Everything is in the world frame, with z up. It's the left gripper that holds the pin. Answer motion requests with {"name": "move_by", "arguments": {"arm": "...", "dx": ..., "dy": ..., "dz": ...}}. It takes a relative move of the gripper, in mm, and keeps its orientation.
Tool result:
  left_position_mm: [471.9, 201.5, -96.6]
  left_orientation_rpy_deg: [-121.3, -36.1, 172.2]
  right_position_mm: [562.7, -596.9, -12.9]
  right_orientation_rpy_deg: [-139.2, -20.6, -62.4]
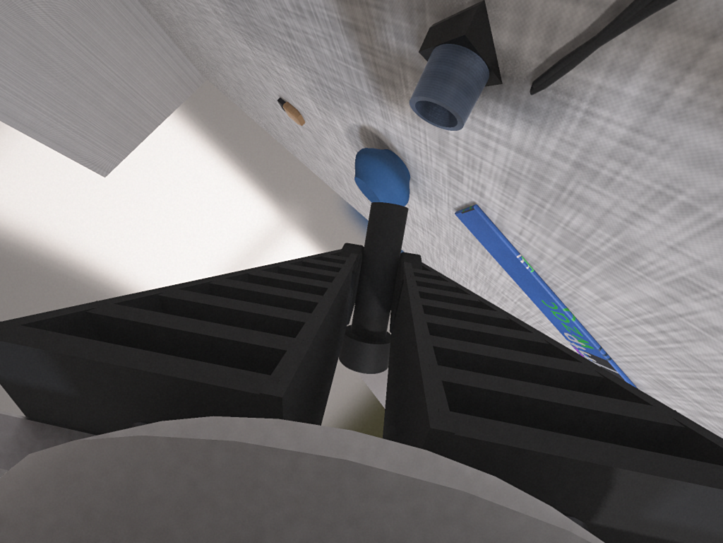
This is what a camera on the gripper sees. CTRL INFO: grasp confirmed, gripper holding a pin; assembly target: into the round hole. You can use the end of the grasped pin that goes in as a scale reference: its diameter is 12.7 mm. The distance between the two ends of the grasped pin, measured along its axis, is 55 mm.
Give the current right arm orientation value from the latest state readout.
[-139.2, -20.6, -62.4]
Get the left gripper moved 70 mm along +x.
{"name": "move_by", "arguments": {"arm": "left", "dx": 70.0, "dy": 0.0, "dz": 0.0}}
